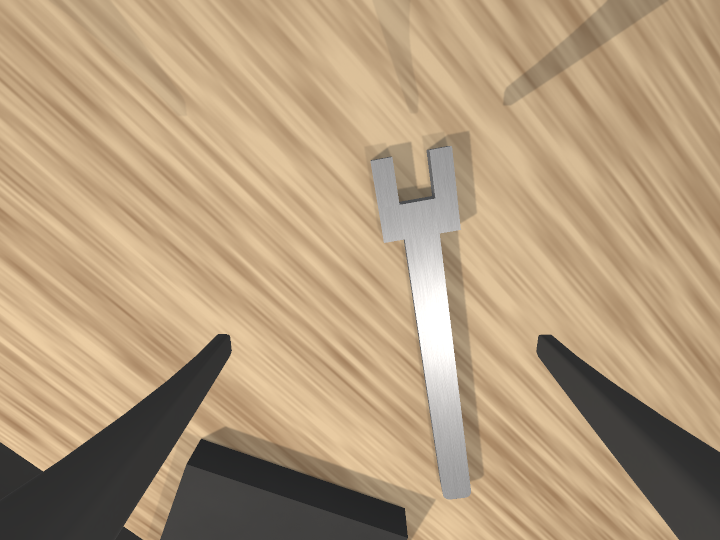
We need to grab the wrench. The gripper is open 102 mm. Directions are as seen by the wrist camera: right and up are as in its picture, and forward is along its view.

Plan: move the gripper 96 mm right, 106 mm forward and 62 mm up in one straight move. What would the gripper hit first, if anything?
The wrench

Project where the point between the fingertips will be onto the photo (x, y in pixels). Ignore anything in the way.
(532, 208)

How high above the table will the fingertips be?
5 mm

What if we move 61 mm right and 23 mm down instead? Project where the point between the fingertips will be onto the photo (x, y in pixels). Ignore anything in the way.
(566, 413)

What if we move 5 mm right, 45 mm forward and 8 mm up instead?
(387, 307)

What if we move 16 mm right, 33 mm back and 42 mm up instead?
(456, 199)

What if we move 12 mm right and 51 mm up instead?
(417, 191)

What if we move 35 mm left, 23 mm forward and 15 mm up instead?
(290, 294)

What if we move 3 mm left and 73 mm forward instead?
(368, 317)

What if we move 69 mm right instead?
(590, 343)

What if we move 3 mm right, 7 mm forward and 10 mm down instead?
(390, 369)
